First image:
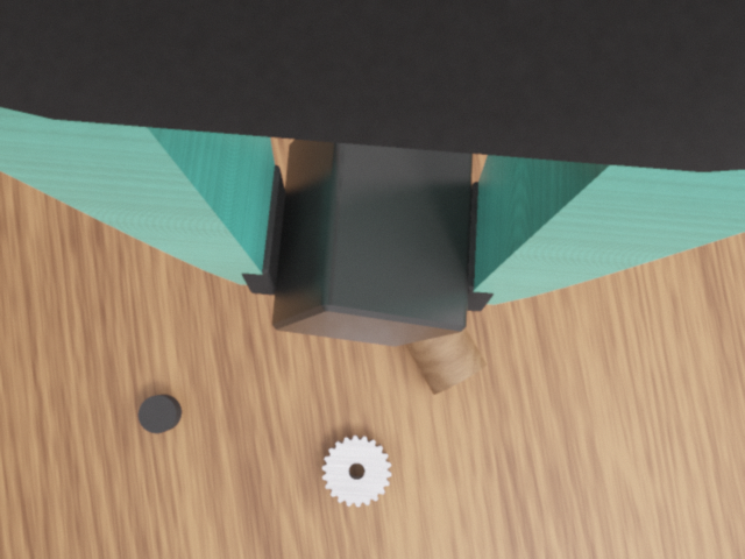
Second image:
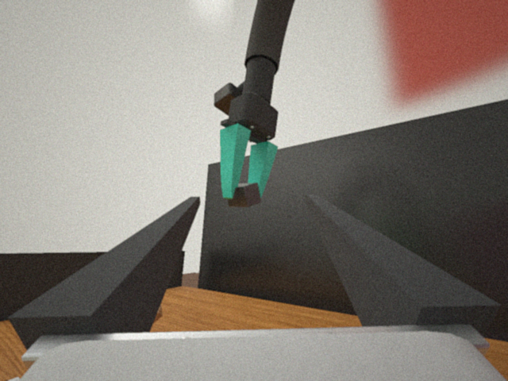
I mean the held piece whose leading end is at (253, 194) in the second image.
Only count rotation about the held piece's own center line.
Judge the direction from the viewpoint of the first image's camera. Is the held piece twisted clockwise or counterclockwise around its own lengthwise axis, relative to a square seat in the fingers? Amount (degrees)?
25° clockwise
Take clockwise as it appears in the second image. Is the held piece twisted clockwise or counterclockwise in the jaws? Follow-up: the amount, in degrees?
25° counterclockwise
